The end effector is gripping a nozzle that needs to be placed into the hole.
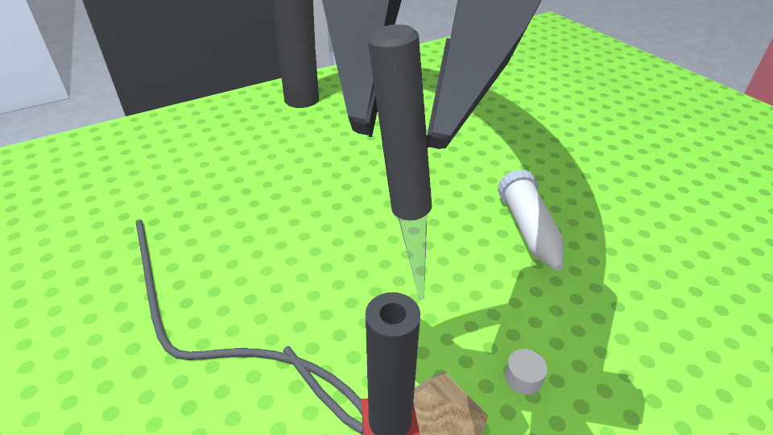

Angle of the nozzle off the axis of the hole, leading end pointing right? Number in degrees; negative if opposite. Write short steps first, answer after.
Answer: Leading end at (421, 298)
50 mm back along its center line: (405, 150)
If it were straight, that would be at (433, 153)
The difference has a component of 27.9 px left
At about 4.43 px/mm, that's 27.9 / 4.43 = 6.3 mm
Its back end leans asin(6.3 / 50) = 7° that way, so its leading end points right
Final answer: +7

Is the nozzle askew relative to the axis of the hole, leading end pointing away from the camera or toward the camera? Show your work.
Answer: Leading end at (421, 298)
50 mm back along its center line: (405, 150)
If it were straight, that would be at (433, 153)
The difference has a component of 3.2 px away from the camera
At about 2.49 px/mm, that's 3.2 / 2.49 = 1.3 mm
Its back end leans asin(1.3 / 50) = 1° that way, so its leading end points toward the camera
Final answer: toward

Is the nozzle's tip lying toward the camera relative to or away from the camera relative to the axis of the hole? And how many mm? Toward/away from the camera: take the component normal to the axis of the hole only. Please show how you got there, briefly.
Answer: Leading end at (421, 298), hole at (392, 313)
Gap along the axis ≈ 13.2 mm
Pushed straight in, it lands at (419, 326)
Its miss has a component of 11.0 px toward the camera
Scale that way ≈ 2.61 px/mm
Offset = 11.0 / 2.61 = 4.2 mm
Final answer: toward, 4.2 mm

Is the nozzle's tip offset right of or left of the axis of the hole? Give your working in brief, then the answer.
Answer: Leading end at (421, 298), hole at (392, 313)
Gap along the axis ≈ 13.2 mm
Pushed straight in, it lands at (419, 326)
Its miss has a component of 27.1 px right
Scale that way ≈ 3.24 px/mm
Offset = 27.1 / 3.24 = 8.4 mm
Final answer: right

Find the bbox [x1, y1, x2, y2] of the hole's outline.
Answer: [379, 302, 406, 324]

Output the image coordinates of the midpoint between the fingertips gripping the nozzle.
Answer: (398, 136)

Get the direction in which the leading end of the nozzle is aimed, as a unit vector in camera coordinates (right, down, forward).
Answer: [0.12, 0.77, 0.63]
